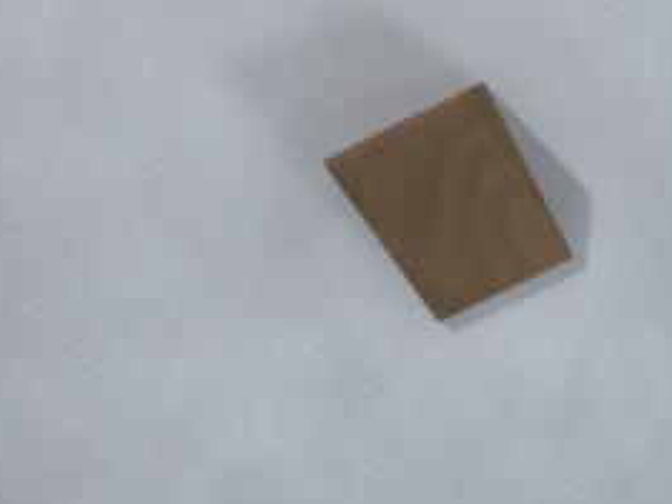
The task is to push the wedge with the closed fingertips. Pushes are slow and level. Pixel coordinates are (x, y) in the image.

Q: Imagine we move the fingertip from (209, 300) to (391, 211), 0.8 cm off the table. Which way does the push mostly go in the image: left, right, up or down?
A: right

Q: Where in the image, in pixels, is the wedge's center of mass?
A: (444, 185)

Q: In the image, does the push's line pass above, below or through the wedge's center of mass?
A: Through it

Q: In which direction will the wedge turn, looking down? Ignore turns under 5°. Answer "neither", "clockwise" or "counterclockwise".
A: neither
